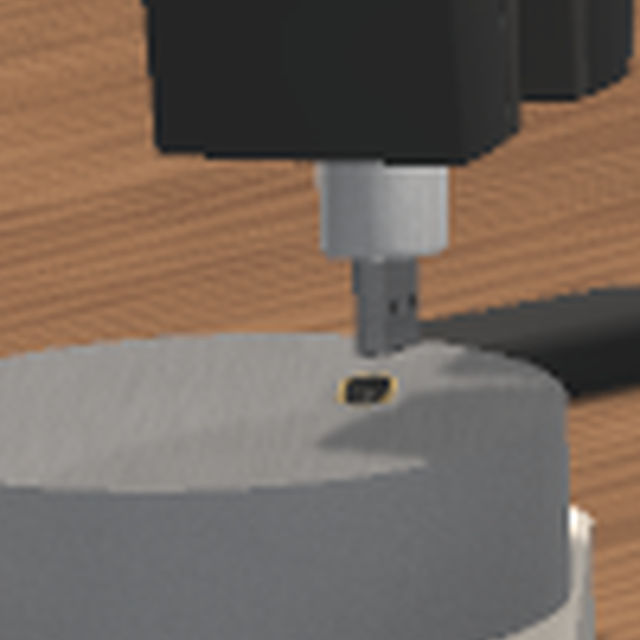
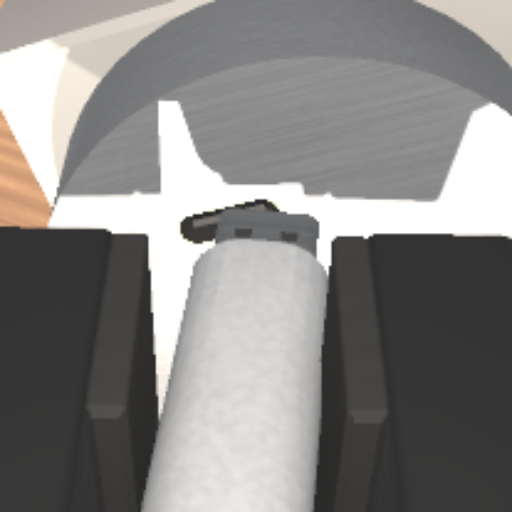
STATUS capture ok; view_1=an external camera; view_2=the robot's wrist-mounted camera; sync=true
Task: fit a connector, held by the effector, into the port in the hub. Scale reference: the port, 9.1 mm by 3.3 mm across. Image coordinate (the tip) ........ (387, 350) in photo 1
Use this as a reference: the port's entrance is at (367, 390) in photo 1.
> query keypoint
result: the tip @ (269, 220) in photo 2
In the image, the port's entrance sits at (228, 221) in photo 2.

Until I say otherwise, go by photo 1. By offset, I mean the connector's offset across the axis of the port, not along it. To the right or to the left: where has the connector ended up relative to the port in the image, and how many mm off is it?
To the right, 2 mm
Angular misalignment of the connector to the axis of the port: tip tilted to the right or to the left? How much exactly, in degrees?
Left, 1 degree
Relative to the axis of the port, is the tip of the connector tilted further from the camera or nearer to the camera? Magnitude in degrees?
Nearer, 6 degrees
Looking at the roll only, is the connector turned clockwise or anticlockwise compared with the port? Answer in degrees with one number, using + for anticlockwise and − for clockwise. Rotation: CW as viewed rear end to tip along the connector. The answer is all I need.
-18
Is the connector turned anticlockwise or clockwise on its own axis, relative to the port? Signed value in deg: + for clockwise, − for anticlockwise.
+18
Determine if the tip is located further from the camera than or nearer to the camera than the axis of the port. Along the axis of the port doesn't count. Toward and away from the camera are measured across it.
Nearer
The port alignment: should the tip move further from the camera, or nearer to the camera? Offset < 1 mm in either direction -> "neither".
Further
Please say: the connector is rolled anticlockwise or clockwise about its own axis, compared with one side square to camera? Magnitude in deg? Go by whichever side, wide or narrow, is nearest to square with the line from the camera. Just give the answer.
Clockwise, 21 degrees
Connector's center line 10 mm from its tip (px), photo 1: (383, 210)
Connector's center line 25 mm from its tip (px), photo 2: (234, 461)
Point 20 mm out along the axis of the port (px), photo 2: (223, 389)
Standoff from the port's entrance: 4 mm
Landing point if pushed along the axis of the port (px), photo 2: (268, 194)
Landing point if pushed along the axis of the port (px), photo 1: (389, 402)
